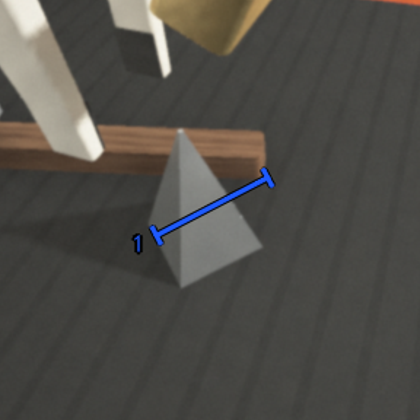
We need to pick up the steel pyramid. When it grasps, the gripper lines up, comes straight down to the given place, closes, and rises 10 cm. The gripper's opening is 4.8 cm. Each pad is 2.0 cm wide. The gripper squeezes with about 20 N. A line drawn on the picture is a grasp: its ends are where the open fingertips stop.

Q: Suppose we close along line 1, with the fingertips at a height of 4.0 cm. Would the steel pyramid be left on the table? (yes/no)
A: yes
